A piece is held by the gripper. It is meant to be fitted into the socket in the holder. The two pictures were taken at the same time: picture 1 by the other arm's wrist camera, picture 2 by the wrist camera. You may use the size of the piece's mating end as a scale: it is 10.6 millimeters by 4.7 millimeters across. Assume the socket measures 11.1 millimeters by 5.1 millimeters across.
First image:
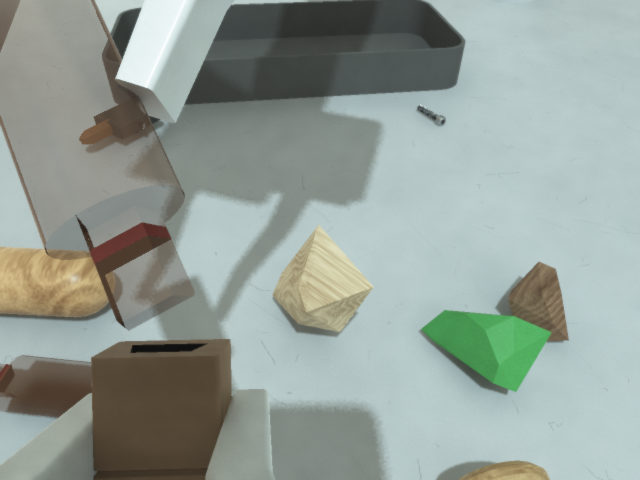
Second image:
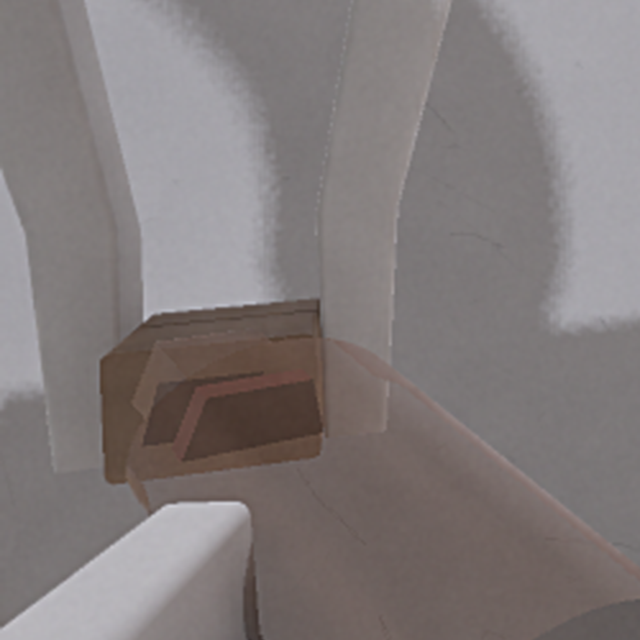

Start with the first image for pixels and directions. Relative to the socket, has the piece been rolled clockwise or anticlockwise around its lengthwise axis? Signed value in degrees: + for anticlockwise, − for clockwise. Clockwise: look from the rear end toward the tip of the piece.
-5
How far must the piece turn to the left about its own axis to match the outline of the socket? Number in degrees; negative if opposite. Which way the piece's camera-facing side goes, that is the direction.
-5
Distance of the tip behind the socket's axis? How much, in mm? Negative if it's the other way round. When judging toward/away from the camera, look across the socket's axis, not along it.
-5
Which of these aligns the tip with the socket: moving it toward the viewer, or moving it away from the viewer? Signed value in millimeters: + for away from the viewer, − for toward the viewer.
5
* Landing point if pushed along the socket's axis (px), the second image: (211, 349)
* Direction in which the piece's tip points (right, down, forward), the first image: [0.46, 0.85, -0.27]
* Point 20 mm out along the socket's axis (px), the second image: (179, 466)
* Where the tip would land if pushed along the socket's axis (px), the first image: (154, 356)
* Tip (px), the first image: (153, 311)
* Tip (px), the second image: (202, 361)
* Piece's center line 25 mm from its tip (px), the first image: (90, 158)
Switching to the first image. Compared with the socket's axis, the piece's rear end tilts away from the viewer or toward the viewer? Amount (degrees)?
25° away
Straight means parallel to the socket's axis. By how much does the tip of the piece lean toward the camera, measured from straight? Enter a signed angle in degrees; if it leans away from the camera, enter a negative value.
25°
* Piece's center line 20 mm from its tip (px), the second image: (311, 471)
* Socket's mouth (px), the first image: (165, 348)
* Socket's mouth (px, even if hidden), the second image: (212, 407)
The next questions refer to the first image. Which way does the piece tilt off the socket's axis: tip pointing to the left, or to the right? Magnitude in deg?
19° right
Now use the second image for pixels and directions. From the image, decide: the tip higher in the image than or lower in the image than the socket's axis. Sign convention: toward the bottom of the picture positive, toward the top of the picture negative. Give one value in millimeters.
-5
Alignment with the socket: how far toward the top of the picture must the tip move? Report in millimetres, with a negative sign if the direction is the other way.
-5
